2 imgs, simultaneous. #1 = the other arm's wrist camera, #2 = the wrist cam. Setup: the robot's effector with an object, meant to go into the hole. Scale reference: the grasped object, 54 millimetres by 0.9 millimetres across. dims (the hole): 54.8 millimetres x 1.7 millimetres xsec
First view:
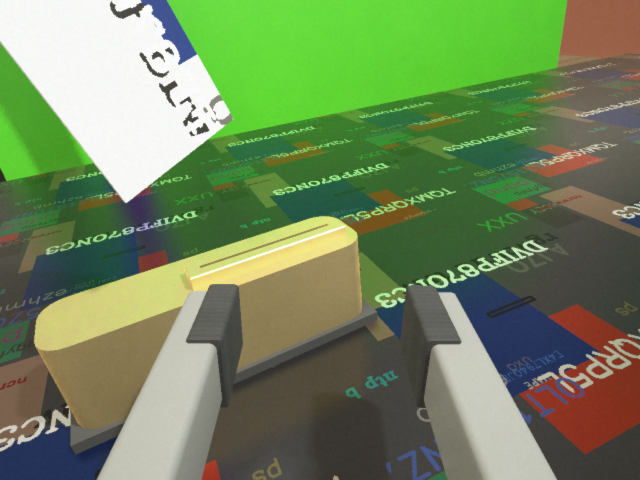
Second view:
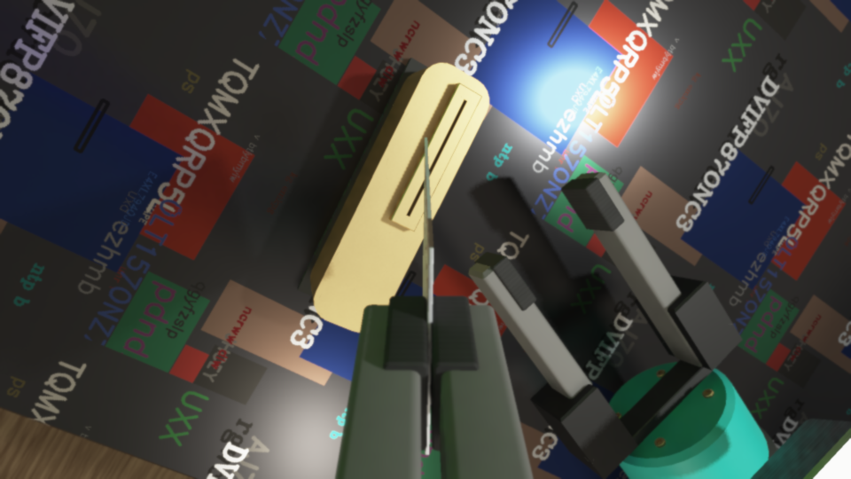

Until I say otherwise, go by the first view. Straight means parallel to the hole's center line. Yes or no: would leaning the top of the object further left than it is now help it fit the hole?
no
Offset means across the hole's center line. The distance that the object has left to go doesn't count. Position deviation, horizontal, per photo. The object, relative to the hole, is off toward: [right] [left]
Left
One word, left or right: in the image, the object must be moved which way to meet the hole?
right
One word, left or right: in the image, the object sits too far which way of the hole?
left
